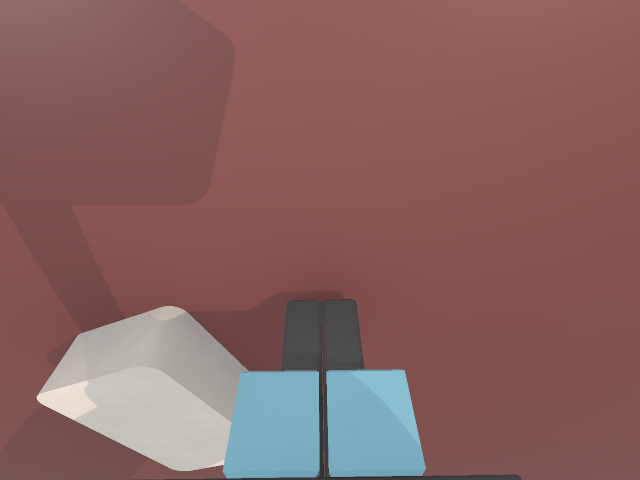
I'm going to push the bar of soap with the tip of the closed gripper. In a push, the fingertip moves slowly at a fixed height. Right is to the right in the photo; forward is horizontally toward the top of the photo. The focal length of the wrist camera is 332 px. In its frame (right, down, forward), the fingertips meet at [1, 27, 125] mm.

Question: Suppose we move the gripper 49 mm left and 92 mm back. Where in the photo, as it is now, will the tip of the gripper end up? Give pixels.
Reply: [230, 420]

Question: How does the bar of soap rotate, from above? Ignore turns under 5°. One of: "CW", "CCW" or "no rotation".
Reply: CW
